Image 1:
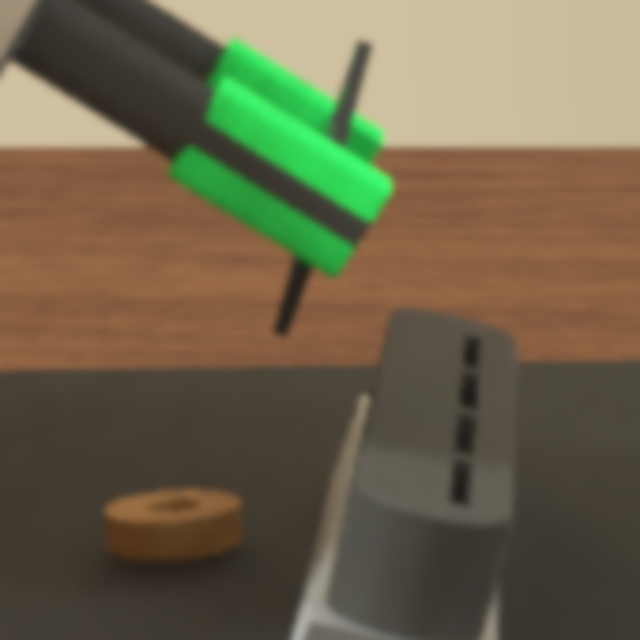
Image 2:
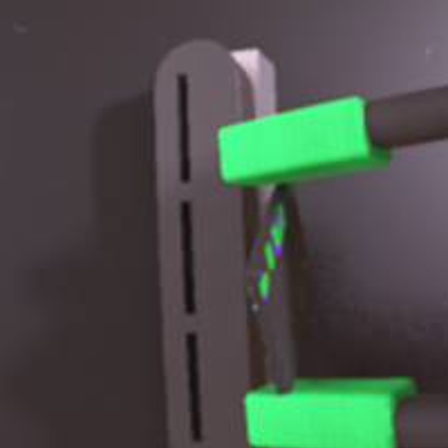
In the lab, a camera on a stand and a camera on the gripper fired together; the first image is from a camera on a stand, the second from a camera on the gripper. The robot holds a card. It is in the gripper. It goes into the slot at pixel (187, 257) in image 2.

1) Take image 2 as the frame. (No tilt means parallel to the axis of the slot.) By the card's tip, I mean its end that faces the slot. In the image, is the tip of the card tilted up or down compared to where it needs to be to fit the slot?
up

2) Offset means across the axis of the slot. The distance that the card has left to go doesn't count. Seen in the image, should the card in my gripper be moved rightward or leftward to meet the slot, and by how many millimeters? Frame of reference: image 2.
Leftward, 25.5 mm

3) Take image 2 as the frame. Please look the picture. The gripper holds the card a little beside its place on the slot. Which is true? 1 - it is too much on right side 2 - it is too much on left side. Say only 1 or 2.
1

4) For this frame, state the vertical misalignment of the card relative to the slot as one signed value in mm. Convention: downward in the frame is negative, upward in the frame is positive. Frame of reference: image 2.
+5.1 mm

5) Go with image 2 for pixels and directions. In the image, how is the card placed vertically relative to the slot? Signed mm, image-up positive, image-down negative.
+5.1 mm

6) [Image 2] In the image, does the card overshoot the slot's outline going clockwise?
No.
